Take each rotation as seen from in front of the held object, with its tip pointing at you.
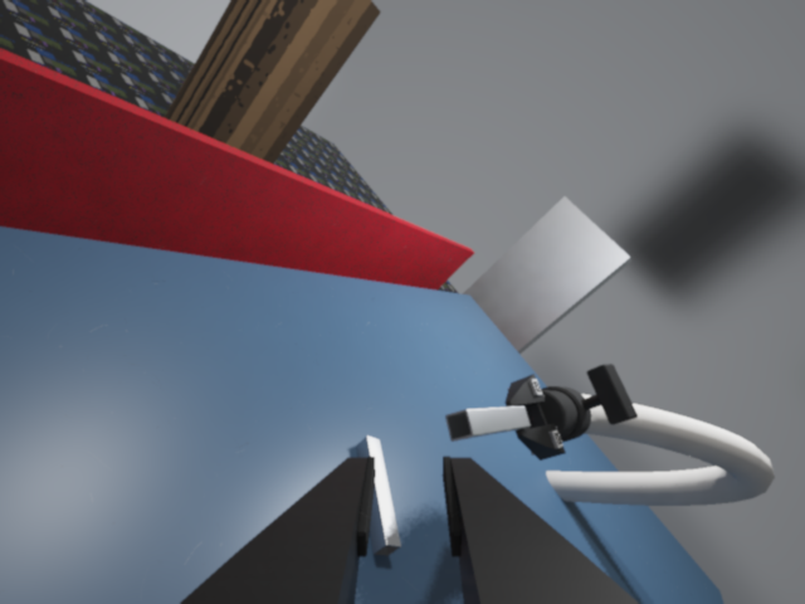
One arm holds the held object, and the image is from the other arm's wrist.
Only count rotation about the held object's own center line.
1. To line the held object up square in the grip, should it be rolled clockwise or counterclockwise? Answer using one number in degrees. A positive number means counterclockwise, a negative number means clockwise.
4
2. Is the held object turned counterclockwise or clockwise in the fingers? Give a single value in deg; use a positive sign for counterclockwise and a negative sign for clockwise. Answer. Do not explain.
-4
